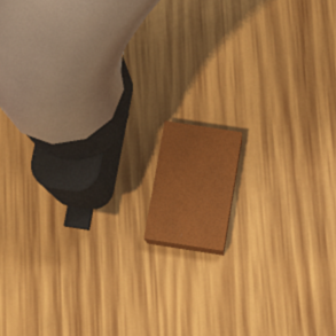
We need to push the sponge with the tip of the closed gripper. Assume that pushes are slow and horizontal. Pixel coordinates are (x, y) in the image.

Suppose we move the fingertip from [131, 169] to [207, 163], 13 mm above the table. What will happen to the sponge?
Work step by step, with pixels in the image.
In the image, it goes mostly right.
The center of mass is at [194, 188].
The push's line passes above the center of mass.
Pushing right, above the center of mass, turns it clockwise.
Answer: It slides, and turns clockwise by about 30° (seen from above).
